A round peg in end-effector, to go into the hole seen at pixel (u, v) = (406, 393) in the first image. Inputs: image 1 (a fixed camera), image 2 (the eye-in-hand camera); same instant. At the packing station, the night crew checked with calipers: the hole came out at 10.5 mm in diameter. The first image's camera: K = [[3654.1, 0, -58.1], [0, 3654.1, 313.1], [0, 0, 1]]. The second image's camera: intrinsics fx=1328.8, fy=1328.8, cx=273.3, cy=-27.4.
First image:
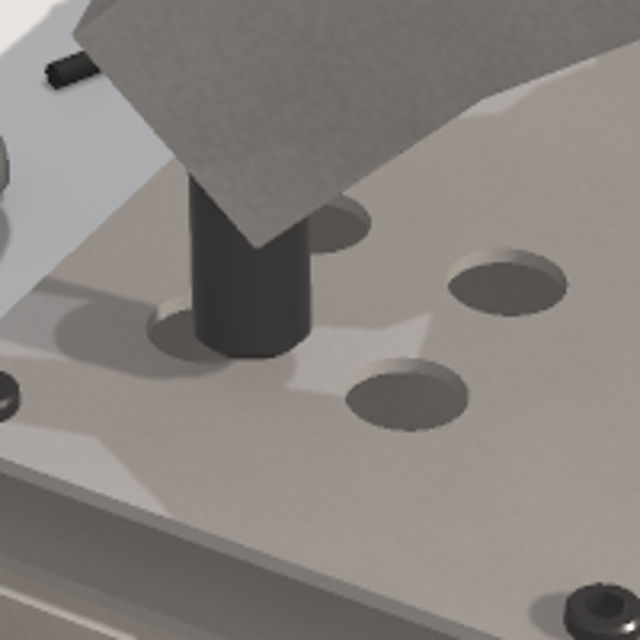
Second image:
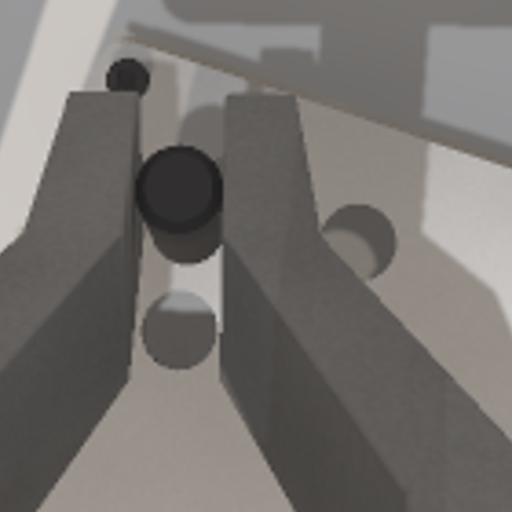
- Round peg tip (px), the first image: x=252, y=340
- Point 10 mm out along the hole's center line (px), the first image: x=410, y=295
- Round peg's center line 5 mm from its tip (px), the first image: x=251, y=286
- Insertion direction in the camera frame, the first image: [0.03, 0.82, 0.57]
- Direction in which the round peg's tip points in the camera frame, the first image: [0.06, 0.90, 0.44]
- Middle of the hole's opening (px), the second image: x=179, y=330
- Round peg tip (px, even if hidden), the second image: x=188, y=229
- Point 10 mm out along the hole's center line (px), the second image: x=165, y=329
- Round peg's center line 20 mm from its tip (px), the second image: x=183, y=207
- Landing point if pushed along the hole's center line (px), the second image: x=191, y=230
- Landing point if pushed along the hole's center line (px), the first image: x=251, y=366
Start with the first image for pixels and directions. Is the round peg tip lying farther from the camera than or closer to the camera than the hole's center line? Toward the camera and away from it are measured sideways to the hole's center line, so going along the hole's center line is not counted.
Farther
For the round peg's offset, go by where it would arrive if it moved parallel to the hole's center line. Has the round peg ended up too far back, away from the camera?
Yes
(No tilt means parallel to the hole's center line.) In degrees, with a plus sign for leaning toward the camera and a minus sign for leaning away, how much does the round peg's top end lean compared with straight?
-9°
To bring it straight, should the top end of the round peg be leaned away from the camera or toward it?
Lean it 9 degrees toward the camera.
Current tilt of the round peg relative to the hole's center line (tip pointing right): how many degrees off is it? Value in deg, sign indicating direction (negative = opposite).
2
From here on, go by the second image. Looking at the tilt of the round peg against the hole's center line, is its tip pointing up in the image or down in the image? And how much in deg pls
3 degrees down
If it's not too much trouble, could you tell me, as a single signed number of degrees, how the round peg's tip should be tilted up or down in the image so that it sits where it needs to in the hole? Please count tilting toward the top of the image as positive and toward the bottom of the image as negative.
+3°
